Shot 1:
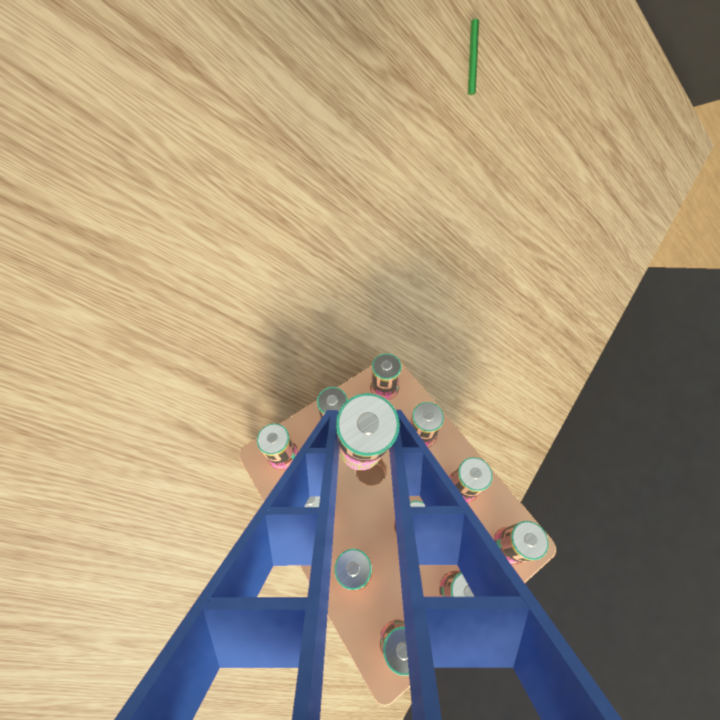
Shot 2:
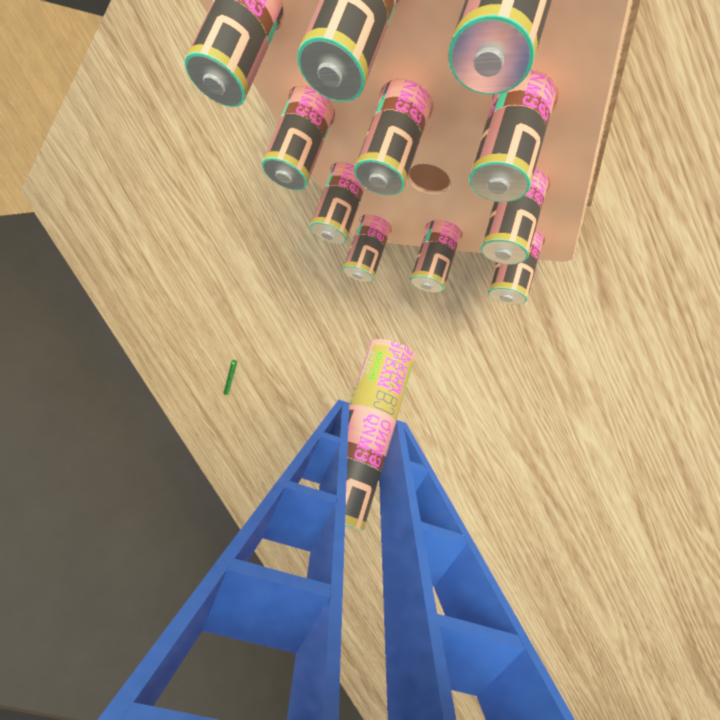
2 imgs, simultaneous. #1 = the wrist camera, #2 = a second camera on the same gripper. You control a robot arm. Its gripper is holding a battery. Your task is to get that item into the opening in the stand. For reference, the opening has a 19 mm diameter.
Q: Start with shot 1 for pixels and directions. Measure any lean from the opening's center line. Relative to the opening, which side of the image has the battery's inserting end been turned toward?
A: Left

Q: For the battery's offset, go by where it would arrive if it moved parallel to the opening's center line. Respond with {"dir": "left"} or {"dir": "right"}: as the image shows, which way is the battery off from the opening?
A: {"dir": "left"}

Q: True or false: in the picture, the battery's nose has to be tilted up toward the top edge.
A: False

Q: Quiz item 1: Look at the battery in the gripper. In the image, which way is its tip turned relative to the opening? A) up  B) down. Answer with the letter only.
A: A

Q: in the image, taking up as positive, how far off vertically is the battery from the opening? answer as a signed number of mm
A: -10.4 mm

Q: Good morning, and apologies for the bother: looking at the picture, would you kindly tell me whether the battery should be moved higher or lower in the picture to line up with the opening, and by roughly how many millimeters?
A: Higher, by 10.4 mm
